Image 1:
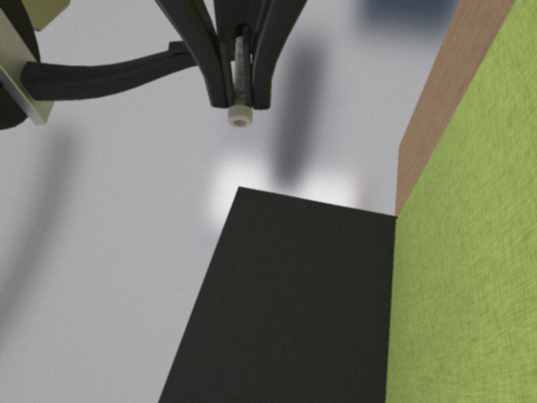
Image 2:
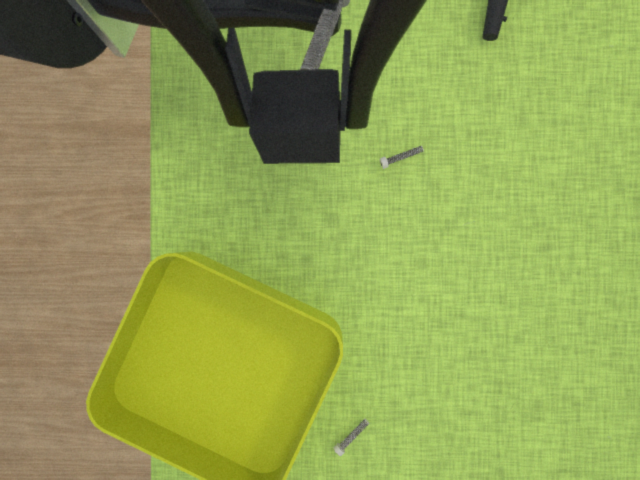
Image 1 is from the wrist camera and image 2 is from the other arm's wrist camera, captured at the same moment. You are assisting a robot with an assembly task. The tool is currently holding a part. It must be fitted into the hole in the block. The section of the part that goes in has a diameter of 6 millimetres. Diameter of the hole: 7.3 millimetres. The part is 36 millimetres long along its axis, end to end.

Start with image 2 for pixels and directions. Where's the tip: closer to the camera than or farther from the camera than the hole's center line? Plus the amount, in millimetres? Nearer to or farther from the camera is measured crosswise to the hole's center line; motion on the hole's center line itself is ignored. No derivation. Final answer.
Farther, 0.2 mm

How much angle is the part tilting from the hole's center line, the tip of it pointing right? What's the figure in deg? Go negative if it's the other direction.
-17

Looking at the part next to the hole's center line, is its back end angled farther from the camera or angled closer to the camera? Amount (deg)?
Closer, 3 degrees

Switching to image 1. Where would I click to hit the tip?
[243, 41]

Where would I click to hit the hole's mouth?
[243, 34]

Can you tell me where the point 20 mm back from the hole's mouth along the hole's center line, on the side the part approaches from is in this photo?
[241, 64]

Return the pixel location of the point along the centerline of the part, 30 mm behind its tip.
[240, 107]

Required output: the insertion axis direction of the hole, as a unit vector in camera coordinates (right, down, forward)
[-0.01, -0.84, 0.55]

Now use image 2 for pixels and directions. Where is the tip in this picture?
[307, 73]

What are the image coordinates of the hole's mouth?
[307, 86]

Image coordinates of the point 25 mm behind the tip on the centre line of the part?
[331, 12]

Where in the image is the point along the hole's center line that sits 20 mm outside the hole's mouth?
[308, 35]

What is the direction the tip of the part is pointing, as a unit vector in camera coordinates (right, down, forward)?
[-0.32, 0.93, -0.20]

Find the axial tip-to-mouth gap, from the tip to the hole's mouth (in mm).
5.0 mm

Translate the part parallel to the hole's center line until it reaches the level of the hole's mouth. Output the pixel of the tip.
[307, 86]

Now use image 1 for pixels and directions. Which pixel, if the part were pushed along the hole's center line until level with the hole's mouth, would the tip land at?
[243, 34]

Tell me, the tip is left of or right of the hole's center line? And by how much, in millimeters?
Right, 0.2 mm
